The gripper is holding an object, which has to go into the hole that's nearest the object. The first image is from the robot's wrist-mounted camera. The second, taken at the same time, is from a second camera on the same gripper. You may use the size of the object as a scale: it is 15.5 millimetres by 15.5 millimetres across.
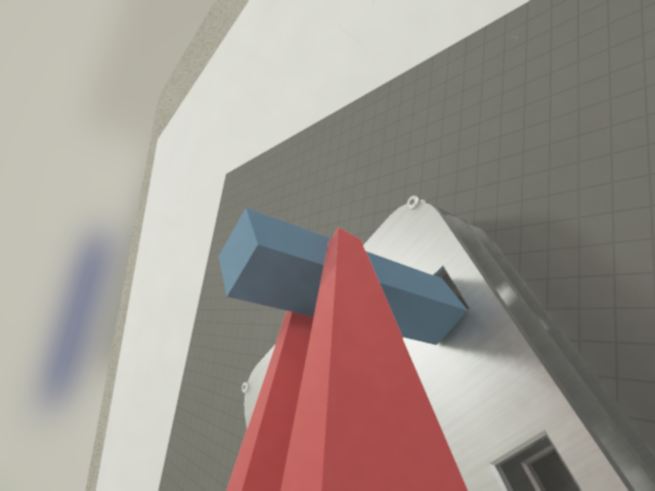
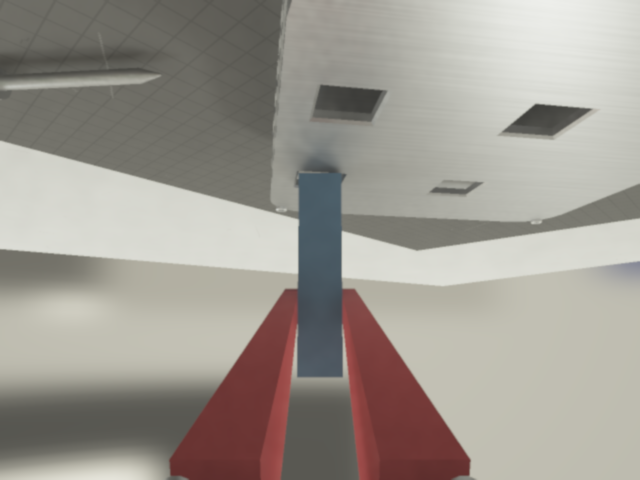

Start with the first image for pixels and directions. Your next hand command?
Tilt the object's back end 2° toward the viewer, pivoting on its tip. Roll it 8° clockwise, as seen from its back end. Move the object 2.0 mm toward the top of the picture and 2.4 mm away from the viewer. Then push it straight in.
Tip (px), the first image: x=439, y=311
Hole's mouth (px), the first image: x=436, y=303
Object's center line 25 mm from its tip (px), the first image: x=381, y=294
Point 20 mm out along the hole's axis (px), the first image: x=393, y=291
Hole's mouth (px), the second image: x=318, y=181
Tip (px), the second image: x=320, y=179
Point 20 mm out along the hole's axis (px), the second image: x=318, y=231
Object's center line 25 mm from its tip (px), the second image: x=320, y=244
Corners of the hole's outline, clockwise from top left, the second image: x=299, y=171, x=344, y=174, x=336, y=189, x=295, y=187
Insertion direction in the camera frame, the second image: [0.01, -0.98, 0.22]
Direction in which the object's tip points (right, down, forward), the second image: [0.00, -0.98, 0.18]
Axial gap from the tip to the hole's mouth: 0.5 mm
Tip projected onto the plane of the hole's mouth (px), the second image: x=320, y=178
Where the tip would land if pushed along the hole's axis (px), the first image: x=440, y=311

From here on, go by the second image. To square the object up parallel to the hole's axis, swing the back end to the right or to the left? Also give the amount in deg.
1° left
